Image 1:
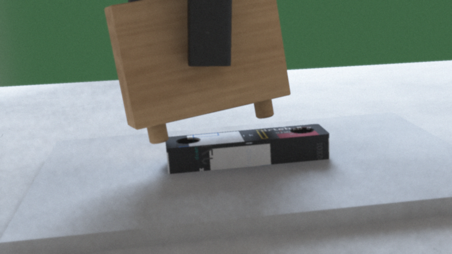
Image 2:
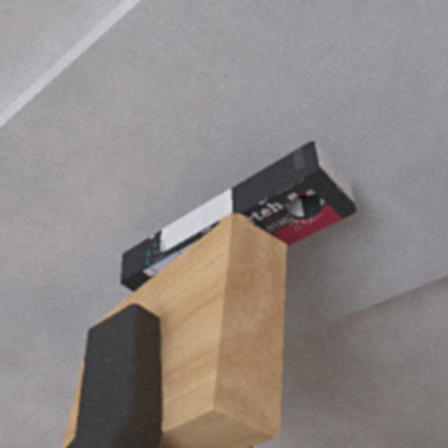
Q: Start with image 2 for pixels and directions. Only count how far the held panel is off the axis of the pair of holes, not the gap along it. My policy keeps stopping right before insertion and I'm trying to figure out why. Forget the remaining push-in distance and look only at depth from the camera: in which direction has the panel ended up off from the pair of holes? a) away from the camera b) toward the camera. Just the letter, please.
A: a
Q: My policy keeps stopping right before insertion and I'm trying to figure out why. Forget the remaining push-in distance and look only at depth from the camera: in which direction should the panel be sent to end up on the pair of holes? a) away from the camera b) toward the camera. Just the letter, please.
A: b
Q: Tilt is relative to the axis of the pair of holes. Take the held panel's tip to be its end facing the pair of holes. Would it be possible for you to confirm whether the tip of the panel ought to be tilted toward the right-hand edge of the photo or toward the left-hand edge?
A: It ought to be tilted toward the left-hand edge.
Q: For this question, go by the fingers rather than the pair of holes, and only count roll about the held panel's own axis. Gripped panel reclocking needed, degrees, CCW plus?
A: -14°
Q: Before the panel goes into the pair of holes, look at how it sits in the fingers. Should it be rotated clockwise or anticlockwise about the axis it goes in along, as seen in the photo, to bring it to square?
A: It should be rotated clockwise.
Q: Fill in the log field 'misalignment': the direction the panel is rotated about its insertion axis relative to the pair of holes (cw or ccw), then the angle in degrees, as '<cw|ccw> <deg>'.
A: ccw 14
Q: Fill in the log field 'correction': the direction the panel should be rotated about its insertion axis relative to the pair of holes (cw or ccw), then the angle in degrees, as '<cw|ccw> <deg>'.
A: cw 14
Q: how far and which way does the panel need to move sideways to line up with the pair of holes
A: 11.6 mm right
